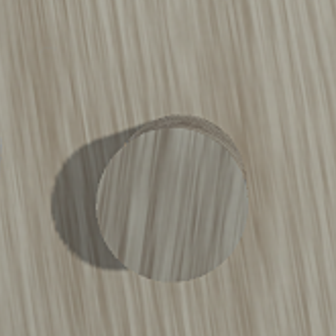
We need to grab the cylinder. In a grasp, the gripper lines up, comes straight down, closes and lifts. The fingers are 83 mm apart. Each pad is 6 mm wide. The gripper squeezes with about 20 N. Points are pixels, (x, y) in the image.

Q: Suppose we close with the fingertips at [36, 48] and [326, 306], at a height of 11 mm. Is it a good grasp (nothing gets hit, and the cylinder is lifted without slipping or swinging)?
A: Yes
